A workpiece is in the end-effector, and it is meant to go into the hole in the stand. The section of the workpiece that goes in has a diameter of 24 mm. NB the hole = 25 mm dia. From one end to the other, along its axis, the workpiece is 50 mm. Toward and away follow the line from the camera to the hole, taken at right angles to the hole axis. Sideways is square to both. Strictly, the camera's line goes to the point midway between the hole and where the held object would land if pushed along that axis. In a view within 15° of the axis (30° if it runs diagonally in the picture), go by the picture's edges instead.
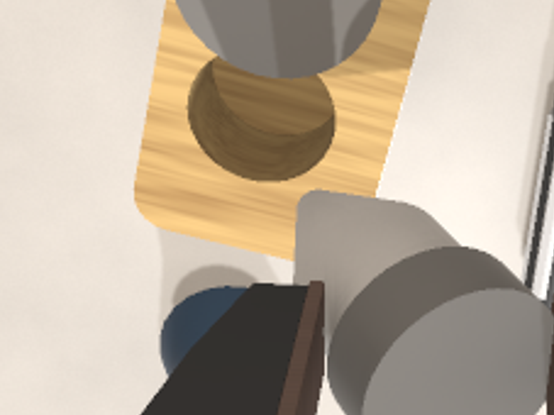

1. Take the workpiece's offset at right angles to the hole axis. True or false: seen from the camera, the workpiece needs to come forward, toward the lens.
True
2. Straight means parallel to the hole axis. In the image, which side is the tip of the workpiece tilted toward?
Left
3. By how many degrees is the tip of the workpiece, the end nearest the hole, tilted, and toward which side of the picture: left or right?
28.2° to the left
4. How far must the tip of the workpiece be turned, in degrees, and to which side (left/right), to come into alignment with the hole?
28.2 degrees, right
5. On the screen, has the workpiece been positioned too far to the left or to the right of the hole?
It has been positioned too far to the right.
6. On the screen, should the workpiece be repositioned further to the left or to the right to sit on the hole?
It should be repositioned further to the left.
